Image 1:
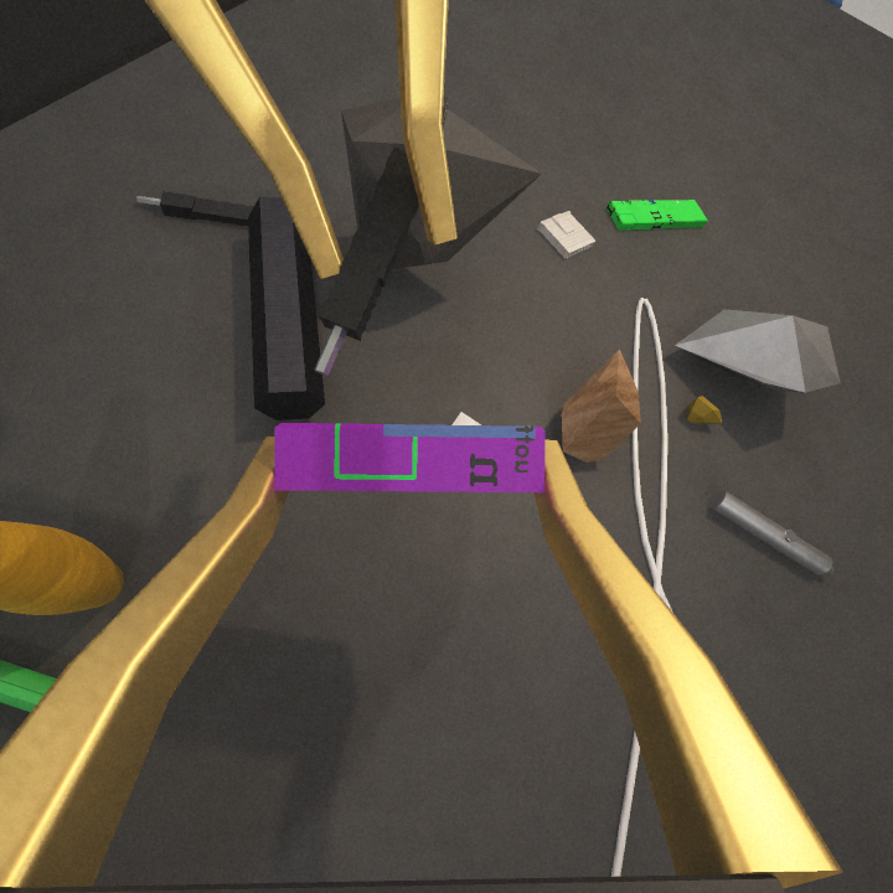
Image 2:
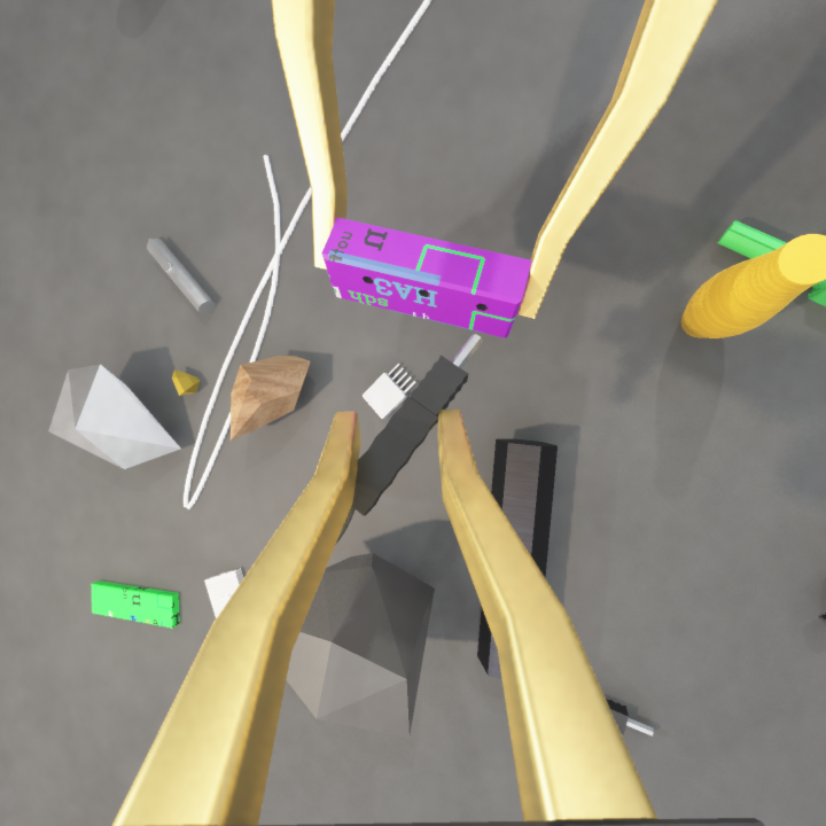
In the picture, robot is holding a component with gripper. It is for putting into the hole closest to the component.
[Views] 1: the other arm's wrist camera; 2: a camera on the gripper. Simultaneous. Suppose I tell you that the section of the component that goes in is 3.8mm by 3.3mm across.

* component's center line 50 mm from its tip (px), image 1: (397, 197)
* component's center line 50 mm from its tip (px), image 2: (374, 472)
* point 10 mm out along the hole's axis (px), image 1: (329, 384)
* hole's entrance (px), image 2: (481, 307)
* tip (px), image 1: (321, 372)
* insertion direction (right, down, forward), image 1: [-0.01, 1.00, 0.01]
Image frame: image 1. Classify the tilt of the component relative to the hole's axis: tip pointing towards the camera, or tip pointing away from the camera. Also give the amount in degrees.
towards, 1°
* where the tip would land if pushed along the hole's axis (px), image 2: (487, 303)
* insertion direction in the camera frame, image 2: [0.29, -0.91, 0.31]
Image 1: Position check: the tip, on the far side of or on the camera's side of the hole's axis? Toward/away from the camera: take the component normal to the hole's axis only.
camera's side
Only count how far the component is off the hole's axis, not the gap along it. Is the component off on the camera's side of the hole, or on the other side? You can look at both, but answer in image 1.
the camera's side
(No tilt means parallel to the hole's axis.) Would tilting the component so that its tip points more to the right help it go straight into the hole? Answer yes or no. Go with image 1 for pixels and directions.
yes
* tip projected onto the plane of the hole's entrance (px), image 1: (320, 423)
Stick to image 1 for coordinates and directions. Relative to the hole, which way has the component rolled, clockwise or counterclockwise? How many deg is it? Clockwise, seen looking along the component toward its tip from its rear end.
Unclear from this view: somewhere between 26° clockwise and 11° counterclockwise. A closer look or another angle would help.
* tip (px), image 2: (477, 337)
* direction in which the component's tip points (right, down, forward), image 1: [-0.36, 0.93, -0.11]
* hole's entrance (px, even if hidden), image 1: (328, 424)
